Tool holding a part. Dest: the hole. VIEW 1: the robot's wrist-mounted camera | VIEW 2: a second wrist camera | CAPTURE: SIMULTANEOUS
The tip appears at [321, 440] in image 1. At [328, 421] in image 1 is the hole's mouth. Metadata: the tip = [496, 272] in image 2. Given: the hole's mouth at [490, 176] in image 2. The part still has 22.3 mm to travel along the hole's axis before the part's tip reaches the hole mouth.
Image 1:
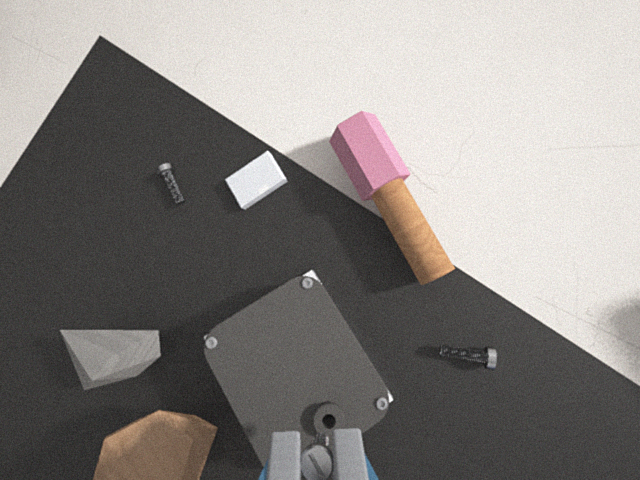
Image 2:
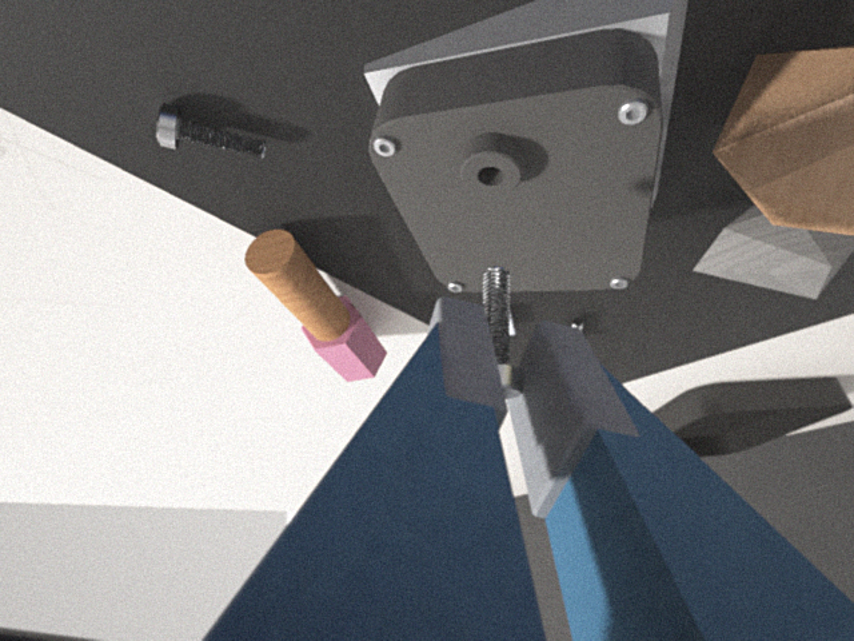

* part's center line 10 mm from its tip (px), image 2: [496, 322]
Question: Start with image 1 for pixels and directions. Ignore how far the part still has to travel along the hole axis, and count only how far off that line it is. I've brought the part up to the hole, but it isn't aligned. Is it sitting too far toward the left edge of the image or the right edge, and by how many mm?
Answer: The left edge, 3.4 mm
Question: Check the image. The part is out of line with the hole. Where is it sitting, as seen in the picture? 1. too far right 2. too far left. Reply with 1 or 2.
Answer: 2
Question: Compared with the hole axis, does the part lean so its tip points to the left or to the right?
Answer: right
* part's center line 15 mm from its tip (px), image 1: [318, 455]
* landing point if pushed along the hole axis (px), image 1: [320, 422]
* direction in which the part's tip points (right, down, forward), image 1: [0.07, 0.25, 0.96]
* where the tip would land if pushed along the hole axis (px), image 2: [506, 180]
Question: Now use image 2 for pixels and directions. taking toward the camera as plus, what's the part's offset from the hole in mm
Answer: -0.7 mm
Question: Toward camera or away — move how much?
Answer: 0.7 mm toward the camera.
